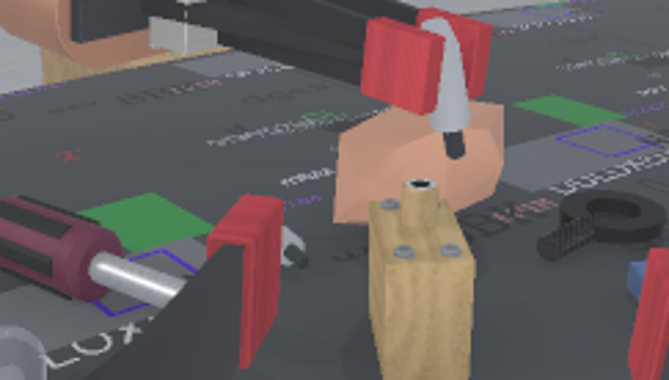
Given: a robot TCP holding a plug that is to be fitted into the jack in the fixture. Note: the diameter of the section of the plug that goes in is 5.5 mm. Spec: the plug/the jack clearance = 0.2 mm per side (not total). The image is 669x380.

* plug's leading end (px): [456, 155]
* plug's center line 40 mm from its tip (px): [434, 26]
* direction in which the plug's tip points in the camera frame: [0.15, 0.75, 0.65]
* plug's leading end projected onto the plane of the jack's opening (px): [455, 187]
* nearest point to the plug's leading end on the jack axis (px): [421, 152]
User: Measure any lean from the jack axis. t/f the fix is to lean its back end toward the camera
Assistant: false
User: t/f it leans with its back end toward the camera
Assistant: true
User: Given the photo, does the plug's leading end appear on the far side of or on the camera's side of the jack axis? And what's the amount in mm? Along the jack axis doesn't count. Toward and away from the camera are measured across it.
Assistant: Unclear from this view: probably between 6.0 mm to the camera's side and 4.0 mm to the far side. I'd look again from closer, or from another side.
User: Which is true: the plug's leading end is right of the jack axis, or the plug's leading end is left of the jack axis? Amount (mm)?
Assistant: right, 9.6 mm
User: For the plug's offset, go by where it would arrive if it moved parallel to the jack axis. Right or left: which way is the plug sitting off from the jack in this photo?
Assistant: right
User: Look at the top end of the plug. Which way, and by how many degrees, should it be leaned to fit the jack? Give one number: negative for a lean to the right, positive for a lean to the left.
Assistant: -10°
